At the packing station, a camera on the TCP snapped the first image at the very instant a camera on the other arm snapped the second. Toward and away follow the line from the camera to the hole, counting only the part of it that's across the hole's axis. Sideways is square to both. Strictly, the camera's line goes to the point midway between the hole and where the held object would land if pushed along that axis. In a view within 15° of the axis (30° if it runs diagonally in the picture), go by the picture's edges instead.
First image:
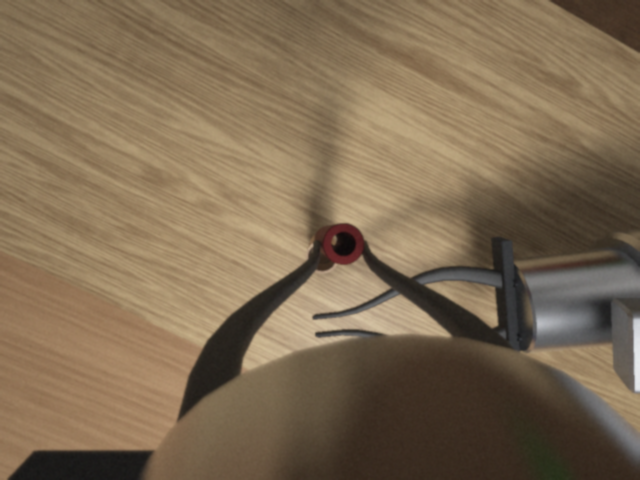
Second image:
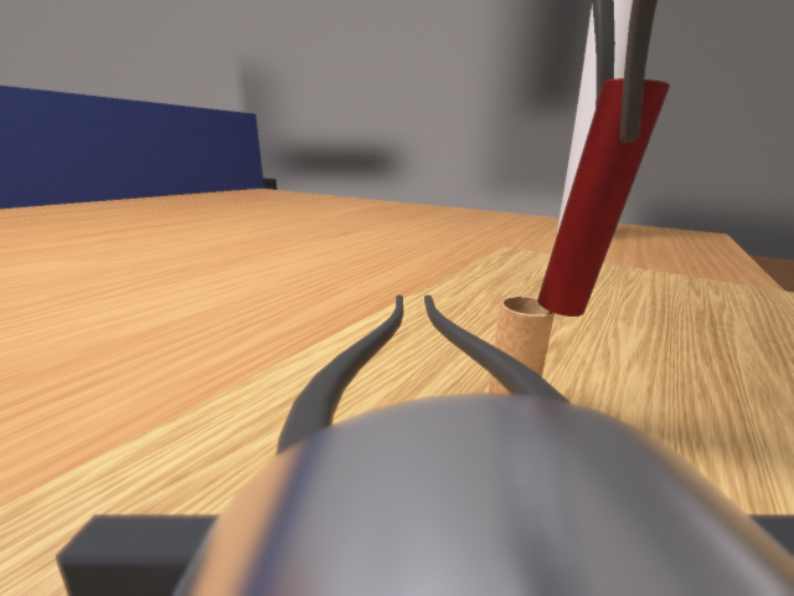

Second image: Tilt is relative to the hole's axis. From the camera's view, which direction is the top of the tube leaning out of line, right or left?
Right
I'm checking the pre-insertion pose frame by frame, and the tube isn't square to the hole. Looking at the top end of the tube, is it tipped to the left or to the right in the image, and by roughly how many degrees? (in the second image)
To the right, about 6°
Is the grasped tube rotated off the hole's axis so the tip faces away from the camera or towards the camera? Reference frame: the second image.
Away
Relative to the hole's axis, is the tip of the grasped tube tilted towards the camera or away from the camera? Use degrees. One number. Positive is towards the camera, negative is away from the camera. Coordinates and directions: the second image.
-3
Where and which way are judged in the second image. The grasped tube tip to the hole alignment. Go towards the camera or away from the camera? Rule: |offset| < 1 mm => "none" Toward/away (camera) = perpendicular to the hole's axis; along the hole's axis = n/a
none
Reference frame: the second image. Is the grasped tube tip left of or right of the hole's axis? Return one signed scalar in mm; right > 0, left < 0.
12.2
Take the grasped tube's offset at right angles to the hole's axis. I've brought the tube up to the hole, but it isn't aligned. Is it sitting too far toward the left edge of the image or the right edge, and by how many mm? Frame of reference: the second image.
The right edge, 12.2 mm
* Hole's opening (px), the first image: [322, 257]
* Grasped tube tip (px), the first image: [328, 239]
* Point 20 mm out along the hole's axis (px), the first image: [322, 262]
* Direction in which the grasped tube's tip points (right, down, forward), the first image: [-0.07, -0.03, 1.00]
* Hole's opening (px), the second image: [527, 305]
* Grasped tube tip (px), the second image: [560, 305]
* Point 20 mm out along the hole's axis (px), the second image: [534, 257]
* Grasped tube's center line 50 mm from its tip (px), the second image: [605, 171]
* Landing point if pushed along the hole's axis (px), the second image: [559, 311]
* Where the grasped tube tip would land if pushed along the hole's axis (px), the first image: [328, 239]
